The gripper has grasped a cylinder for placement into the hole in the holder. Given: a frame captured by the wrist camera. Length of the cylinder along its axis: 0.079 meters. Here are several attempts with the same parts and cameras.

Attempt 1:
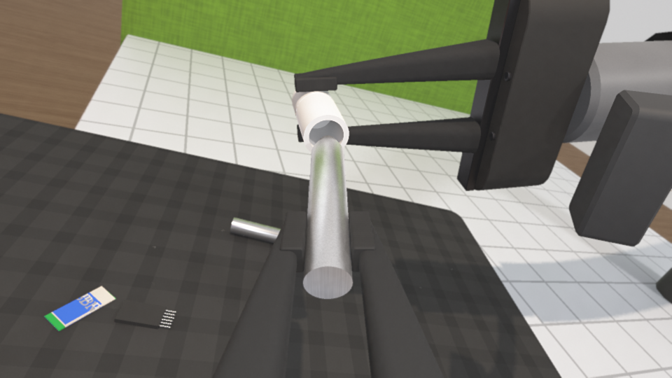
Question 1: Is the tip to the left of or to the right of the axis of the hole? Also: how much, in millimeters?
Left, 0.8 mm
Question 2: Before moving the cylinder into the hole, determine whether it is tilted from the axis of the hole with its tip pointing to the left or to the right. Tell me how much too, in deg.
Right, 11°
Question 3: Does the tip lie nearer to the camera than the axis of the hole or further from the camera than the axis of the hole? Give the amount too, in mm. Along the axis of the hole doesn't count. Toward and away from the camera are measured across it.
Further, 1.7 mm

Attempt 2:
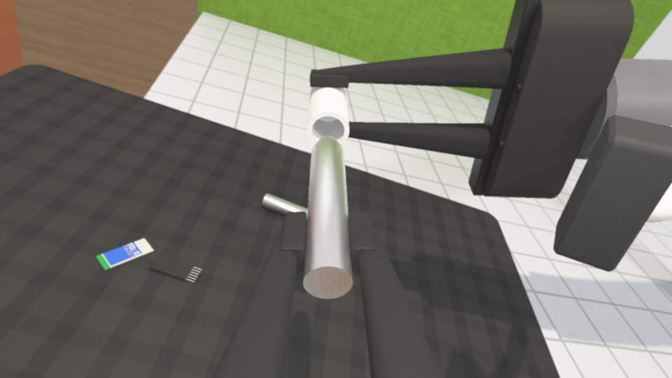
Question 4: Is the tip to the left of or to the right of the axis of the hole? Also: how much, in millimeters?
Left, 0.3 mm
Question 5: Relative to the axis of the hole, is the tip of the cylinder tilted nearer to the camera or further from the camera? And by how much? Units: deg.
0°
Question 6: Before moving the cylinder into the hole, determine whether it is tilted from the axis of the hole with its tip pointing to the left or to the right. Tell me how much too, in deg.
0°
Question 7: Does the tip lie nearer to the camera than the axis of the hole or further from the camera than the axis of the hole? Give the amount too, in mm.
Nearer, 4.3 mm

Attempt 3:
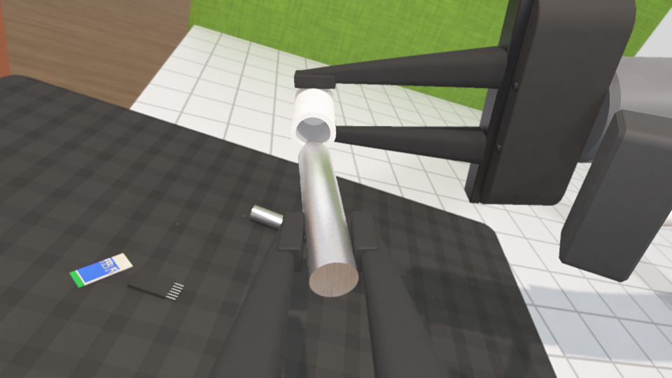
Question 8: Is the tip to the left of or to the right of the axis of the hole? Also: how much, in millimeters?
Right, 0.3 mm
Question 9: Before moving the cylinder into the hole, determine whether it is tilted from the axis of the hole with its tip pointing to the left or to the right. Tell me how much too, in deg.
Left, 5°
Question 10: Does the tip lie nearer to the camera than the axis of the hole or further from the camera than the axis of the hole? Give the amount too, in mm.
Further, 3.5 mm

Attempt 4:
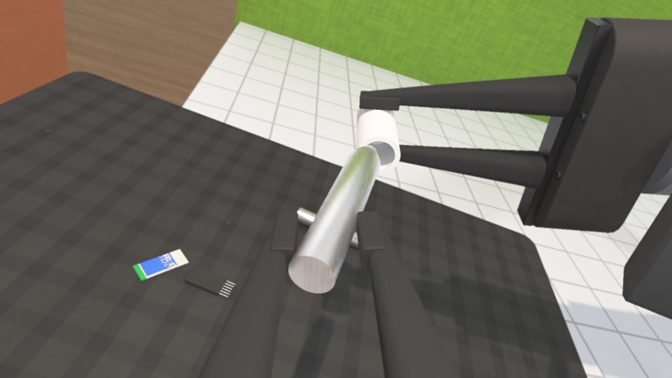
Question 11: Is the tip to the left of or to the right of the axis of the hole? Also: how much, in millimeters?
Left, 4.5 mm
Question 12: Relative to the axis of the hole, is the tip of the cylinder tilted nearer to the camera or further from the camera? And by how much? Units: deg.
Further, 5°
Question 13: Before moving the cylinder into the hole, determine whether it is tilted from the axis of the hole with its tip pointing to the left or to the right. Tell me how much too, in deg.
Right, 13°
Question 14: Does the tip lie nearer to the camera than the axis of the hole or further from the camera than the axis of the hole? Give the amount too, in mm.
Nearer, 6.9 mm

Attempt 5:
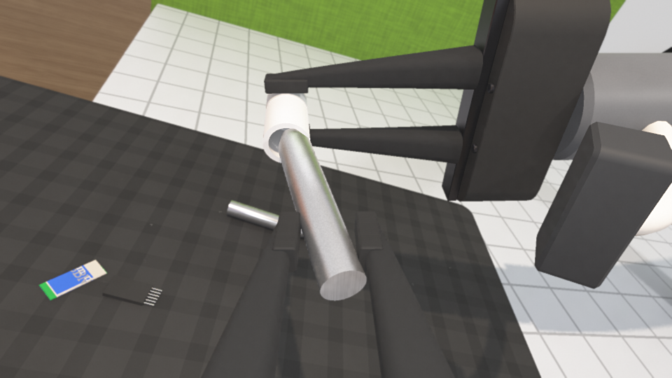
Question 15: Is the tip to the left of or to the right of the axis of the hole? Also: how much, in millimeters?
Right, 1.8 mm
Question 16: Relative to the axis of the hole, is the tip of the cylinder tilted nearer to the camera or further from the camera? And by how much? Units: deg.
Nearer, 3°
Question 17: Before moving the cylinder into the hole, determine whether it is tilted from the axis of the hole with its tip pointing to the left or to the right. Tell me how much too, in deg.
Left, 11°
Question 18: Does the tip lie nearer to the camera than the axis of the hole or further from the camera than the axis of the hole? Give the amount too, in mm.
Nearer, 4.4 mm

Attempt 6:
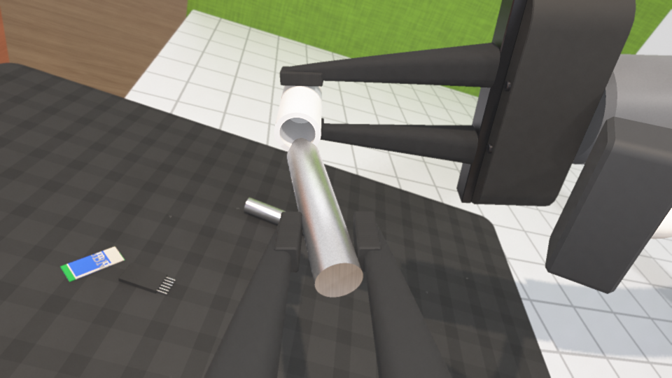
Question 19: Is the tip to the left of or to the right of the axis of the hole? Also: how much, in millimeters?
Right, 2.0 mm
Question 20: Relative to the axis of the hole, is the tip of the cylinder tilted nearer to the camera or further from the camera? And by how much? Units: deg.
Further, 3°
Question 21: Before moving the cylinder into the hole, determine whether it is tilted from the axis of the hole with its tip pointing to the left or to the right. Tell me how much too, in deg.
Left, 11°
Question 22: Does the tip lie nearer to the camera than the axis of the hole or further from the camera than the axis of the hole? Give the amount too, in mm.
Further, 4.0 mm

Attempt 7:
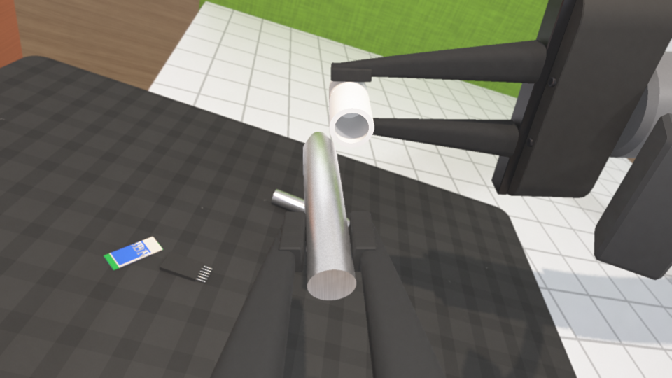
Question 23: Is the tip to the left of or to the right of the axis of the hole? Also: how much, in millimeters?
Left, 15.5 mm
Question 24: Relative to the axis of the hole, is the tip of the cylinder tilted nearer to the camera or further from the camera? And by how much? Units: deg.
Nearer, 1°
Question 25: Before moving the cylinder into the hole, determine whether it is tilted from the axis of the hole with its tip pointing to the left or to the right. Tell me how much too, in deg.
Left, 4°
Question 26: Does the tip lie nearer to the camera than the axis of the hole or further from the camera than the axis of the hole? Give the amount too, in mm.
Nearer, 0.9 mm

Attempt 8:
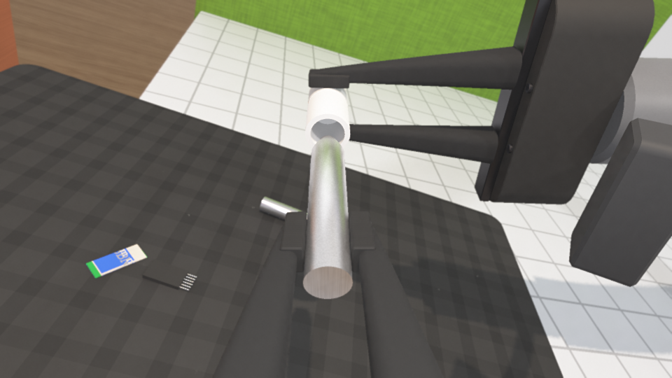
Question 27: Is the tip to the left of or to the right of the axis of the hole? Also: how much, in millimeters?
0.0 mm
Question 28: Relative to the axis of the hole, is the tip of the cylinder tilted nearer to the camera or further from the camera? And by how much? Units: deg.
0°
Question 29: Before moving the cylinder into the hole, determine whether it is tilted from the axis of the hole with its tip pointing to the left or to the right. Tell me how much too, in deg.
0°
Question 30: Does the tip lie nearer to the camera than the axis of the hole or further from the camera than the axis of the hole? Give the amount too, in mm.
0.0 mm
